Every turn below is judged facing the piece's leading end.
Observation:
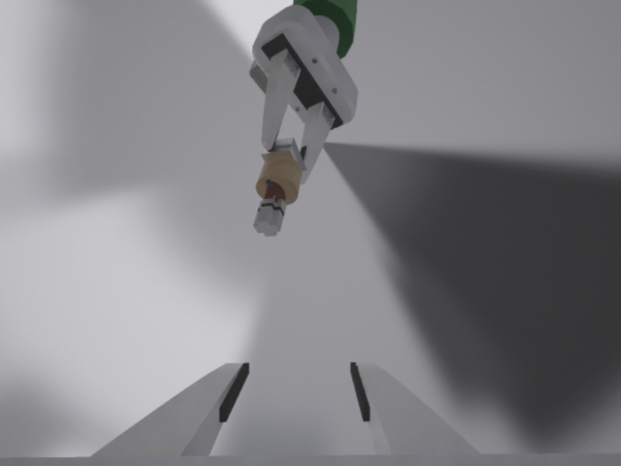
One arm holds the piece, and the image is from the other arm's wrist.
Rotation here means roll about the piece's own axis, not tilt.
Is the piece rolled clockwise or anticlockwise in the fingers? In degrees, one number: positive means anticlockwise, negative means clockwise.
-17.6
